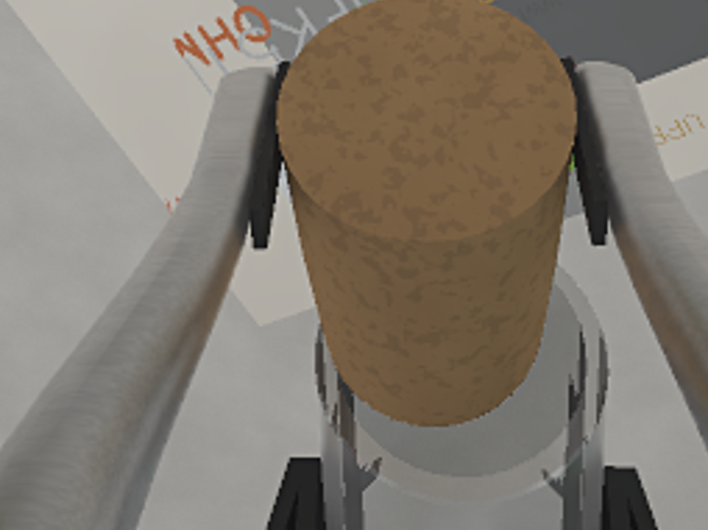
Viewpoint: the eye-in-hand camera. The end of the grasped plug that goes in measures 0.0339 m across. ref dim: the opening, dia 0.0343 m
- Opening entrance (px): x=460, y=342
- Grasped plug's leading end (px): x=432, y=302
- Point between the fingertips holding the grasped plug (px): x=425, y=77
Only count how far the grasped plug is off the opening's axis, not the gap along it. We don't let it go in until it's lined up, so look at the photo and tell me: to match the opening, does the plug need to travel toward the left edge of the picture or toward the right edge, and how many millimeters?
Toward the right edge, 3.7 mm
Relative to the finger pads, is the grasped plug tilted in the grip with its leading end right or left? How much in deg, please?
0.5° right
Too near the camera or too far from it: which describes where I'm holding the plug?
Too far from it.
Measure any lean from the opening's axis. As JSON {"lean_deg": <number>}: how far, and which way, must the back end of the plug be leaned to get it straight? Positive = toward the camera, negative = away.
{"lean_deg": -8.6}
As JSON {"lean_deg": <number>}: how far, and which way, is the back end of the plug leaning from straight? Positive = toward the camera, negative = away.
{"lean_deg": 8.6}
